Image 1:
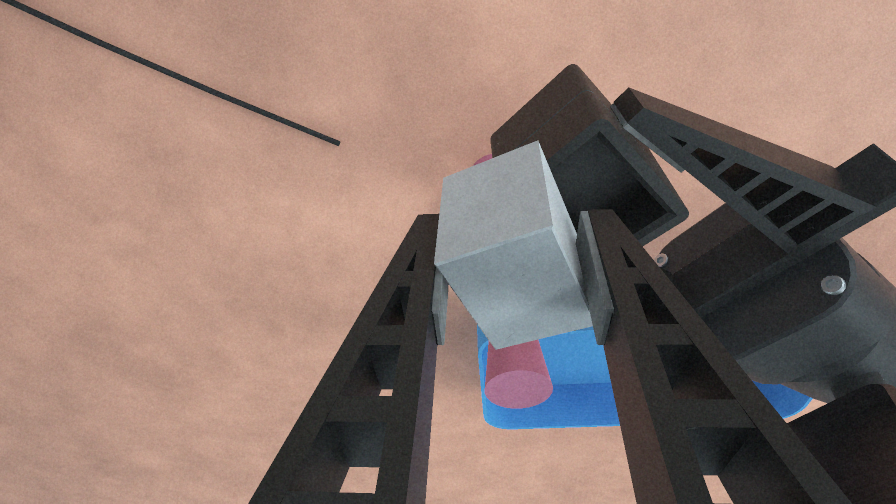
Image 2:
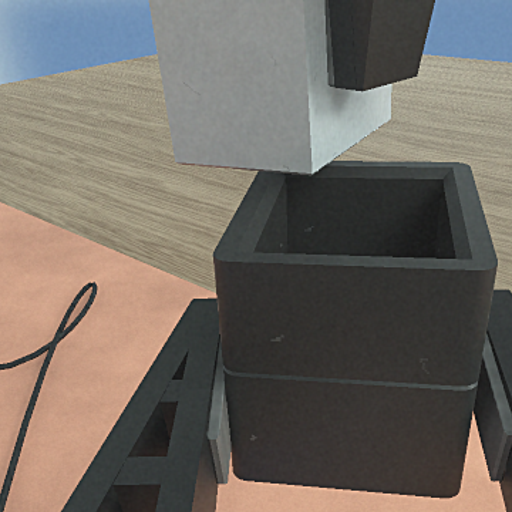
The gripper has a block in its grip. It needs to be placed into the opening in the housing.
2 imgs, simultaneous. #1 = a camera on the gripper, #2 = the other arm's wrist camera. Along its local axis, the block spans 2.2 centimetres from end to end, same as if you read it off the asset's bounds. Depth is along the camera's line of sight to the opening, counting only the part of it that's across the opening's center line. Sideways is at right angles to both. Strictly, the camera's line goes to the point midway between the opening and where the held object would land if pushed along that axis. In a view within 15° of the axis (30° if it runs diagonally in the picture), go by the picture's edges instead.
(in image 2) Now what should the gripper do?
Swing the block's rear end 3 deg to the right, pivoting on its leading end. Turn it 20 deg anticlockwise, as seen from its rear end. Move the block 7.8 mm to the right and 14.1 mm nearer to the camera. Then guide it straight in.

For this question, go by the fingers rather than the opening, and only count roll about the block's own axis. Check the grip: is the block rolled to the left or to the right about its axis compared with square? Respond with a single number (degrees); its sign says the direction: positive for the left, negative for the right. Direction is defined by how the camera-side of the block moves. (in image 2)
-22
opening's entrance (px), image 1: (593, 209)
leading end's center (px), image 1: (512, 206)
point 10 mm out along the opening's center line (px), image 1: (605, 242)
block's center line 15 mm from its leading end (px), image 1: (517, 262)
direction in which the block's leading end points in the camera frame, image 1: [0.05, -0.68, 0.73]
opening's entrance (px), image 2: (358, 204)
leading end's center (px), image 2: (288, 142)
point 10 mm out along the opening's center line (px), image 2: (362, 103)
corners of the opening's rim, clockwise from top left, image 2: (285, 168), (443, 170), (458, 254), (249, 247)
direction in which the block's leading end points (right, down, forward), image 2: [0.09, 0.84, 0.54]
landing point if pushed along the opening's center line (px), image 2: (289, 164)
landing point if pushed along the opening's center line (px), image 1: (511, 198)

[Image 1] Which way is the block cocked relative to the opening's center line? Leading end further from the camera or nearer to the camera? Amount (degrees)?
1 deg nearer
